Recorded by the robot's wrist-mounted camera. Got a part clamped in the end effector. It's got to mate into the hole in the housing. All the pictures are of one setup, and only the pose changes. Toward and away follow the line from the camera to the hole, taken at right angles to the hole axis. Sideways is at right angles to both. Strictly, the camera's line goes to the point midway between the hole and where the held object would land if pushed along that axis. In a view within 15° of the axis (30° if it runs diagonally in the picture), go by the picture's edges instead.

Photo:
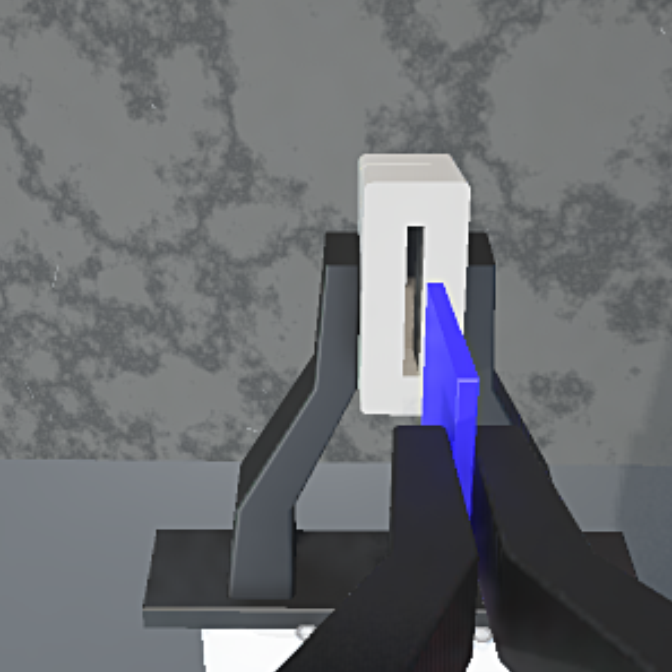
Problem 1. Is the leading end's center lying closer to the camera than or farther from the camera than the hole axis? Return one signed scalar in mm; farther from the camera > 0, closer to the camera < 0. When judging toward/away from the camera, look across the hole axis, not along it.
0.0
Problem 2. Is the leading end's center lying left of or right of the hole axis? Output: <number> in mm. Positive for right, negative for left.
0.0
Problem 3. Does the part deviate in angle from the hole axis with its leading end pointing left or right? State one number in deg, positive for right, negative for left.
0
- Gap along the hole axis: 28.2 mm

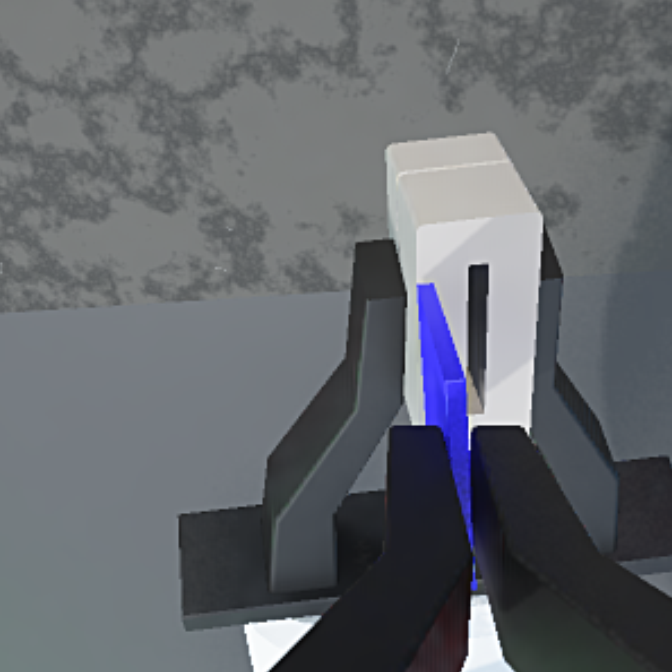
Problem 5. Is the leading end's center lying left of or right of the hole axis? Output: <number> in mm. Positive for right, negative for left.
-6.9
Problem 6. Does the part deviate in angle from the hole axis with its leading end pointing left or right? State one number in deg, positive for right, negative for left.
1
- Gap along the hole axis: 3.9 mm

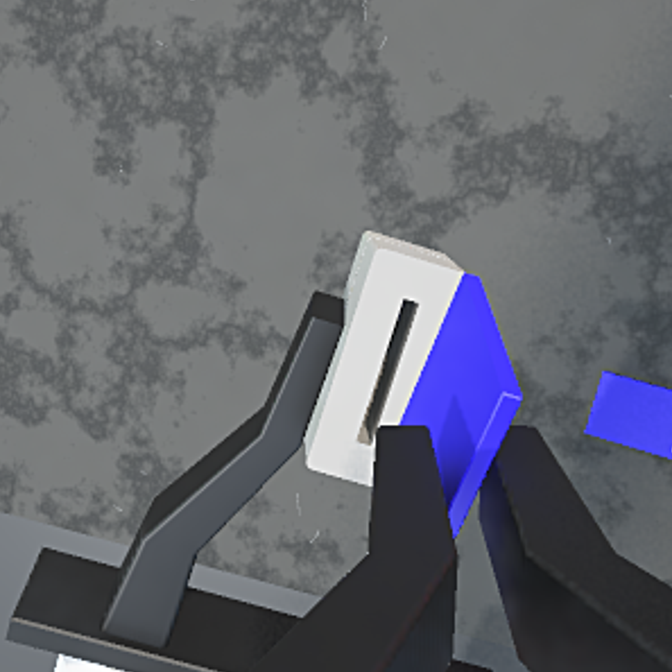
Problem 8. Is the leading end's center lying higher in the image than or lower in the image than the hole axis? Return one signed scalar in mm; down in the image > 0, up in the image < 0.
-10.1
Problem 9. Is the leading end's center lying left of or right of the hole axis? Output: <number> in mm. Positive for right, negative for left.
2.8
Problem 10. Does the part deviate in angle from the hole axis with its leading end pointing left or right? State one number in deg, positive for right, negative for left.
2
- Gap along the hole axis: 31.0 mm

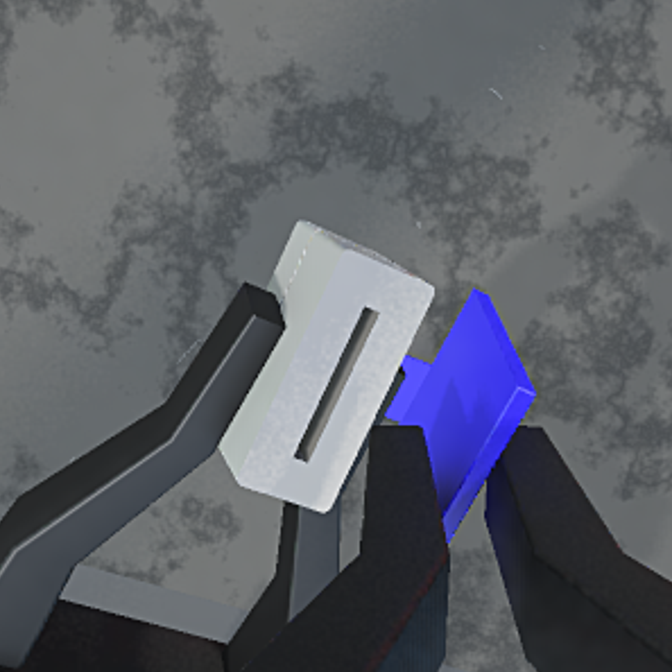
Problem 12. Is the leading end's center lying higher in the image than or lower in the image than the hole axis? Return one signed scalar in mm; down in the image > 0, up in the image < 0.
-7.2
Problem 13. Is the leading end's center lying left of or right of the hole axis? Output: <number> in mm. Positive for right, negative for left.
8.0
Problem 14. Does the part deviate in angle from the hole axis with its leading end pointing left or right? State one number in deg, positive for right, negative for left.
17
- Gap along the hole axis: 17.5 mm

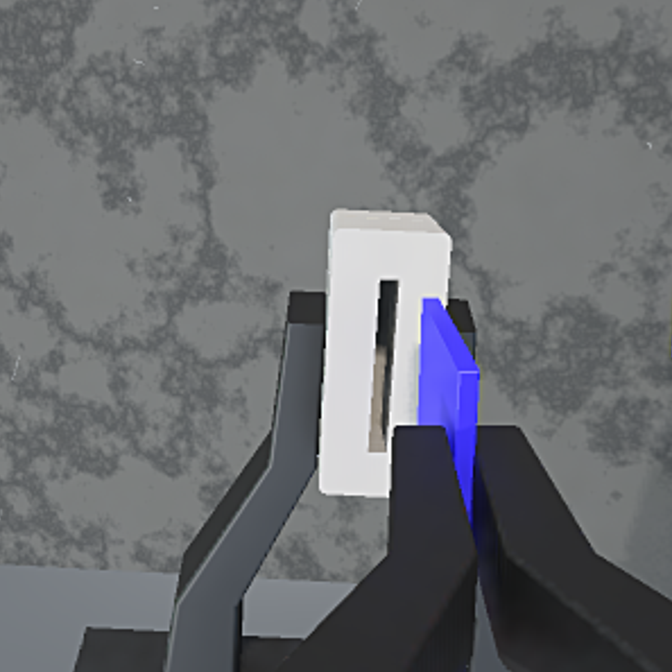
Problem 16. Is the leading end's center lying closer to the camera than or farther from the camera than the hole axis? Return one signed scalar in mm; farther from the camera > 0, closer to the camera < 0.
2.2
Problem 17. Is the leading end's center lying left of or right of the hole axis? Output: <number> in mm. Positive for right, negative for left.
4.7
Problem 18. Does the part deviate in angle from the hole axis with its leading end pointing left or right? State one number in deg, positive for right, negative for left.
0
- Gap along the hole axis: 7.5 mm

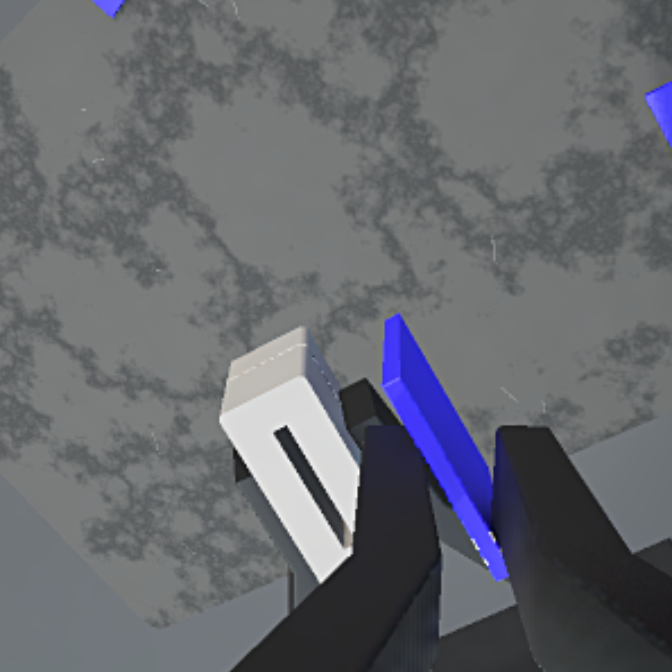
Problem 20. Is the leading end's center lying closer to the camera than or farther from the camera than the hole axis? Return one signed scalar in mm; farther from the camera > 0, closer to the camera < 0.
-26.1
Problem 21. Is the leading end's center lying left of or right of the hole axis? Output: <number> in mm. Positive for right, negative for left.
18.9
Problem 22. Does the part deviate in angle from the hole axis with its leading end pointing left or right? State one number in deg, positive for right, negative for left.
3
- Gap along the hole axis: 26.1 mm

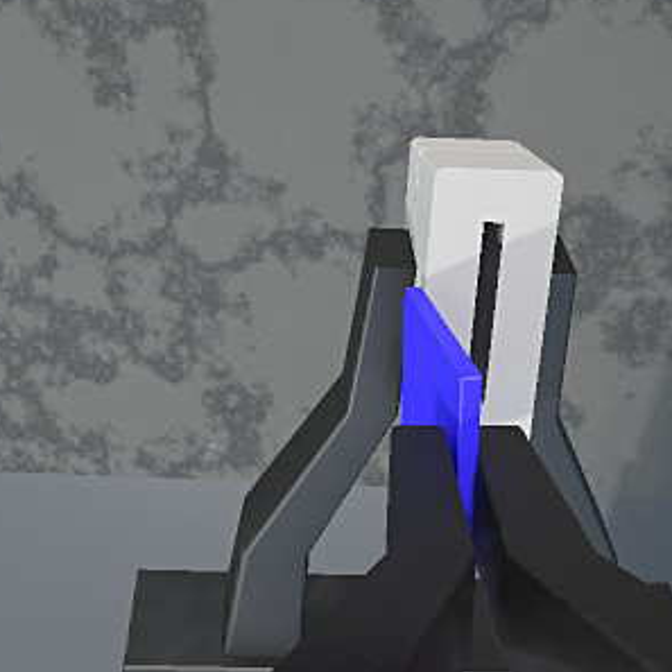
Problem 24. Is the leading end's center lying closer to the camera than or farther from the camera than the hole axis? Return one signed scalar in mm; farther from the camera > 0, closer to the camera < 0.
3.1
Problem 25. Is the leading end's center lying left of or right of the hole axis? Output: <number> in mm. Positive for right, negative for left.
-11.7
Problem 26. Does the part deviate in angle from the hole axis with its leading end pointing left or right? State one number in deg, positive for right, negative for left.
-3
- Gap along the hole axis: 0.3 mm

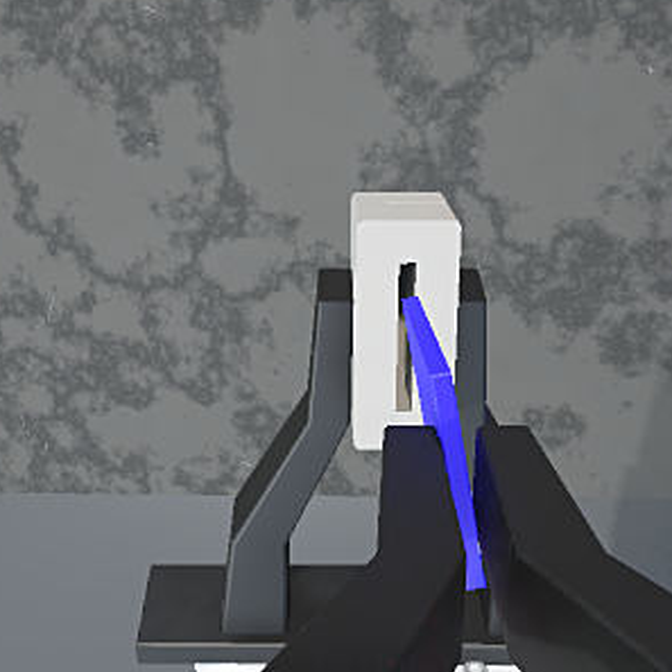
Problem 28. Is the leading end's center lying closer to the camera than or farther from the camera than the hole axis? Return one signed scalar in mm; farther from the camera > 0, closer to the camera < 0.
-2.9
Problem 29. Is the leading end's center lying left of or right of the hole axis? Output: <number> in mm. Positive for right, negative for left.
1.0
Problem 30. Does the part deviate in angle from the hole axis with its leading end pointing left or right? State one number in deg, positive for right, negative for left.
-1
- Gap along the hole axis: 28.1 mm
